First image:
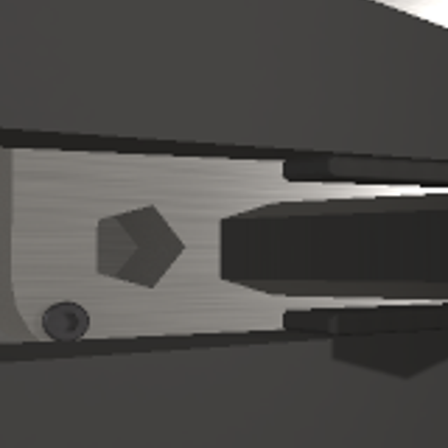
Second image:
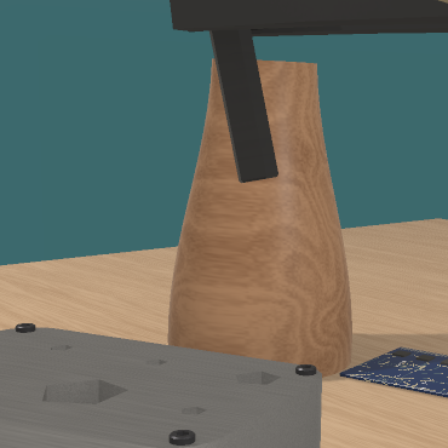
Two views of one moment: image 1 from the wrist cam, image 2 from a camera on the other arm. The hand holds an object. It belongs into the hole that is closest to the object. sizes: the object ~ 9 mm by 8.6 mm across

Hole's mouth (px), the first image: (137, 246)
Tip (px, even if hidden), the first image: (256, 249)
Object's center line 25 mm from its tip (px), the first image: (421, 246)
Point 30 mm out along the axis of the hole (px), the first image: (206, 246)
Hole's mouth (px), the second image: (256, 378)
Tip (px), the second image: (257, 180)
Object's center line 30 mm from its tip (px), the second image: (230, 42)
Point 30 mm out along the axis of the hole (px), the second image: (258, 247)
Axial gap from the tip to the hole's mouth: 45 mm
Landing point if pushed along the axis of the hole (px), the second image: (255, 377)
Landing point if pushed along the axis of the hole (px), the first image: (142, 248)
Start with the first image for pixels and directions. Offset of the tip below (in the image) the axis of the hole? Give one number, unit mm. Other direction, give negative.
0
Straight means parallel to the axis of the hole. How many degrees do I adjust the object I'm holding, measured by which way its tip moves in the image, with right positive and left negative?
13°
